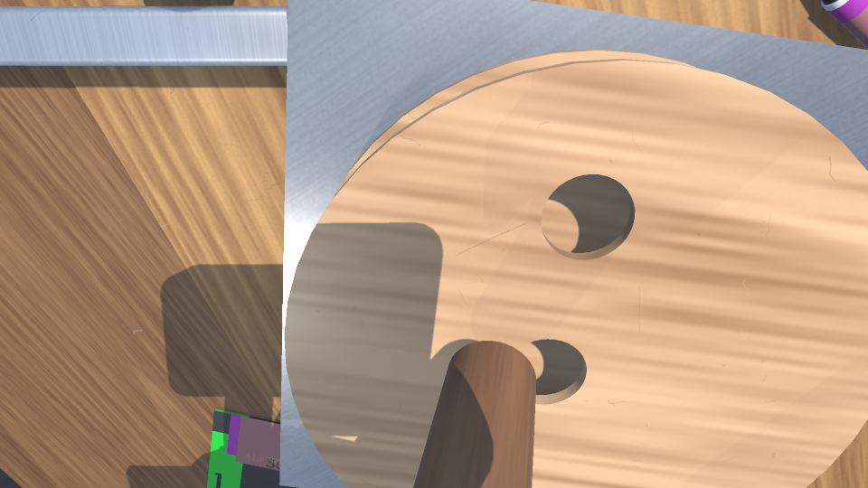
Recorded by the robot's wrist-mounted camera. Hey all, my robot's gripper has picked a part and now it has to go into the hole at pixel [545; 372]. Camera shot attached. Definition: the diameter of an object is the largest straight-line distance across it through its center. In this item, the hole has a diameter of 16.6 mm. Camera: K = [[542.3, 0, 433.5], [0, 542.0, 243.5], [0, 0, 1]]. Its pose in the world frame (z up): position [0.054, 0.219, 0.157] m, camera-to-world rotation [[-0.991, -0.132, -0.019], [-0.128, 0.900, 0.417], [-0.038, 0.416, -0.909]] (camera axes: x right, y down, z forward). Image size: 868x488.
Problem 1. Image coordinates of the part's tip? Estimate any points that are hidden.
(491, 373)
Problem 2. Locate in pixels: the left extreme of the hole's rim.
(505, 378)
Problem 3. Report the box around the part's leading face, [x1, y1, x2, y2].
[455, 343, 528, 403]
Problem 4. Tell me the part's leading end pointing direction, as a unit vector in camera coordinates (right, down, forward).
[0.20, -0.39, 0.90]
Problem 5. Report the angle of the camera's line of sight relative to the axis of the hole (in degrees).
39°
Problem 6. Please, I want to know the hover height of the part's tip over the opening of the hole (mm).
9.4 mm
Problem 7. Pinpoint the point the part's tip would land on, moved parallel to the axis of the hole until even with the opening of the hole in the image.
(489, 344)
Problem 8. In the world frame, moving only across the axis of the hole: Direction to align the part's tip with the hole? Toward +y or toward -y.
+y
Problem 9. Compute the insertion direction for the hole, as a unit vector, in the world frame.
[0.00, 0.00, -1.00]
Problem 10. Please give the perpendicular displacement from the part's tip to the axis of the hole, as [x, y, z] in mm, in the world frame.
[-12.7, 5.2, 0.0]
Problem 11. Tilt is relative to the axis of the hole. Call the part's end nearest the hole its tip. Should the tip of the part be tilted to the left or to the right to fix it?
The tip should be tilted to the left.
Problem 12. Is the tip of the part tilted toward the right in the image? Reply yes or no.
yes
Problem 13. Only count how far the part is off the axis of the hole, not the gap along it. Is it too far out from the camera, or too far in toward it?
Too far in toward the camera, 9.0 mm.
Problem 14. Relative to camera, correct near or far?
Far
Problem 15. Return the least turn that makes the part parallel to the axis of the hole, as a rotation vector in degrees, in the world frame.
[0, -9, 0]
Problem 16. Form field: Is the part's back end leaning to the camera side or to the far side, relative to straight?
The back end leans 3° to the camera side.
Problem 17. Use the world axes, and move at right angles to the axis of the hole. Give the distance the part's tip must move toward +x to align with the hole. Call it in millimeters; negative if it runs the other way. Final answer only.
-12.7
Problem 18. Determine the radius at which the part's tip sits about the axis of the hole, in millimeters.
13.7 mm
